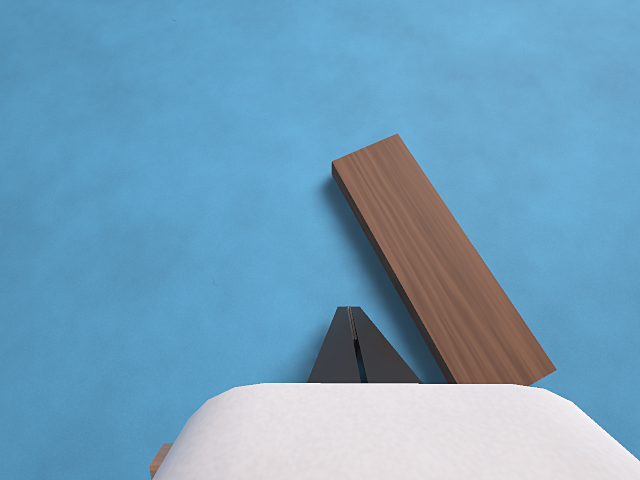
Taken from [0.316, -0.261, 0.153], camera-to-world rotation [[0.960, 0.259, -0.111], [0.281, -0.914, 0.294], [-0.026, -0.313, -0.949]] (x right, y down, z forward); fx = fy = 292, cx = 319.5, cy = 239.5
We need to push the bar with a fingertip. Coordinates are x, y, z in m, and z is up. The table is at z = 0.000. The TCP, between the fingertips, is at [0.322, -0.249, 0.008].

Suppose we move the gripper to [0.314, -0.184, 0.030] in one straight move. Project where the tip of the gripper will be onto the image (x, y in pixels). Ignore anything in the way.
[368, 171]

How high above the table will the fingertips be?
0.030 m

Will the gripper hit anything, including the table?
No

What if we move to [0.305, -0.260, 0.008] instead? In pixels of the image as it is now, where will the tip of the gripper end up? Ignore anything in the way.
[308, 326]
